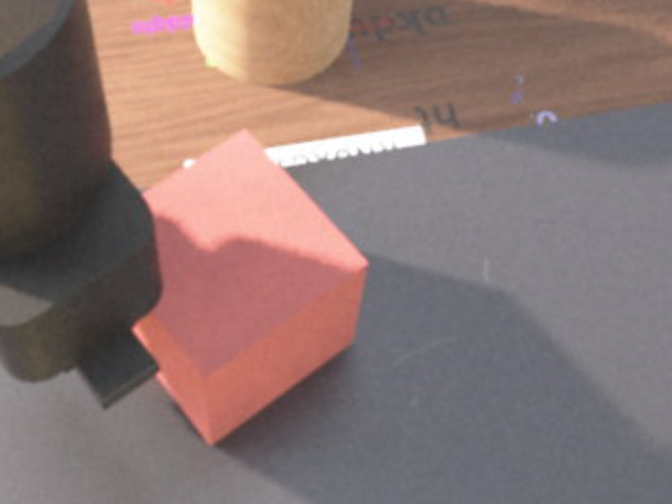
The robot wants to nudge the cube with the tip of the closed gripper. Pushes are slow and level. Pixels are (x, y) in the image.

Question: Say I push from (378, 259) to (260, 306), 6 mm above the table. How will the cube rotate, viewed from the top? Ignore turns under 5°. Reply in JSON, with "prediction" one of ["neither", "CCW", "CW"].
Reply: {"prediction": "neither"}
